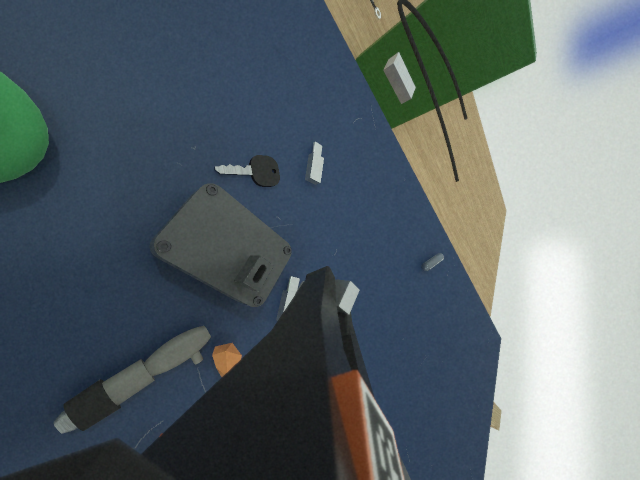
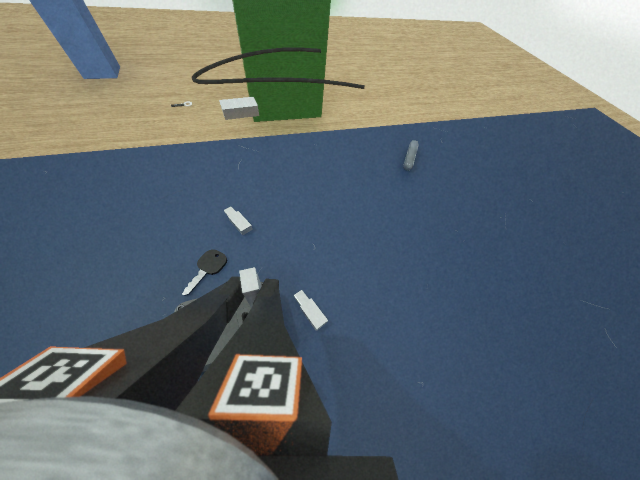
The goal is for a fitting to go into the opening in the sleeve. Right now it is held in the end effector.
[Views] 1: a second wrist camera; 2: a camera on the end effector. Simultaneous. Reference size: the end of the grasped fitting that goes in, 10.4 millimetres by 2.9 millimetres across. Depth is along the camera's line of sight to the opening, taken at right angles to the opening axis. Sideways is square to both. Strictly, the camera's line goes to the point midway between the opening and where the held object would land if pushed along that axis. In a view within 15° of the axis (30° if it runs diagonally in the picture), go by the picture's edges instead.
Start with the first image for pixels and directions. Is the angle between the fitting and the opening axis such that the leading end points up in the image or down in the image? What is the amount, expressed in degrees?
0°
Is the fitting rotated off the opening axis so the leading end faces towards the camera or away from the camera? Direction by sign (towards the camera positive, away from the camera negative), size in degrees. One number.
0
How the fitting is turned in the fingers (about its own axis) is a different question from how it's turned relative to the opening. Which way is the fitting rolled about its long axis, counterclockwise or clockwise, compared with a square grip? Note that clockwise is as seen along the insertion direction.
Counterclockwise
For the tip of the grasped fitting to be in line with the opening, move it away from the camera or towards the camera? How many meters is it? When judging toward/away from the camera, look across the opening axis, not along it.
Towards, 0.013 m
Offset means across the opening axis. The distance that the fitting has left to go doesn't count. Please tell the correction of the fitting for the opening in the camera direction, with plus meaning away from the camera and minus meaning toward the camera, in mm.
-13 mm
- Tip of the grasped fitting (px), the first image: (300,289)
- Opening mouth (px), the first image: (259,273)
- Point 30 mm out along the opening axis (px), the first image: (285,276)
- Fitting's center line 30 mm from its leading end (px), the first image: (336,295)
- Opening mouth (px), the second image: (246,320)
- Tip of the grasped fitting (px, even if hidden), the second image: (259,303)
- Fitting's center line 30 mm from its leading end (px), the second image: (251,286)
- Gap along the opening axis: 0.027 m
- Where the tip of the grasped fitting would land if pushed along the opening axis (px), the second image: (265,314)
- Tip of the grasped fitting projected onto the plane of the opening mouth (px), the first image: (276,284)
